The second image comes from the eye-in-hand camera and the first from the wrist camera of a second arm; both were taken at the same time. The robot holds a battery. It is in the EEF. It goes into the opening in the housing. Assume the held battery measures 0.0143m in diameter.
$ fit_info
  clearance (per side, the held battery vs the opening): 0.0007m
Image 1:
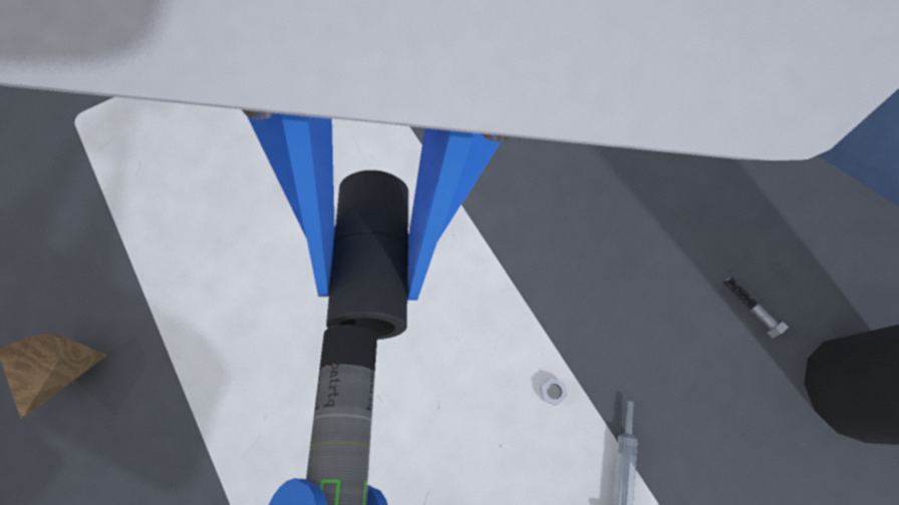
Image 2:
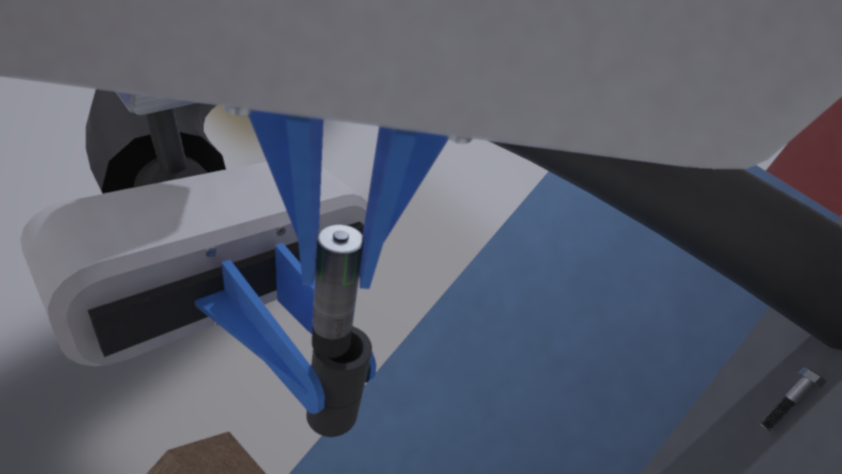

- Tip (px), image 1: (351, 333)
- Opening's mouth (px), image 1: (367, 327)
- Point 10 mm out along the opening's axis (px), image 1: (365, 363)
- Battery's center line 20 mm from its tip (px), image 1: (343, 409)
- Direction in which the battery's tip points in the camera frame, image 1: [-0.01, -0.87, 0.49]
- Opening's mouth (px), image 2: (343, 346)
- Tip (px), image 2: (331, 342)
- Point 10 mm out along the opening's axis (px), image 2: (346, 328)
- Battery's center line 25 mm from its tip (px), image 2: (335, 295)
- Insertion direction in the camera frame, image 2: [-0.21, 0.77, 0.60]
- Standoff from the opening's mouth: 2.5 mm
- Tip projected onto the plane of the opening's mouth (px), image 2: (330, 346)
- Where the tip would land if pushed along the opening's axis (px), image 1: (351, 324)

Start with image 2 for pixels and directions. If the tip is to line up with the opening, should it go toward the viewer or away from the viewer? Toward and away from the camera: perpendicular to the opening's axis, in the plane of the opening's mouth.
Away

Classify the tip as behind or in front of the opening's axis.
In front

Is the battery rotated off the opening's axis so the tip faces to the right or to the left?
Right
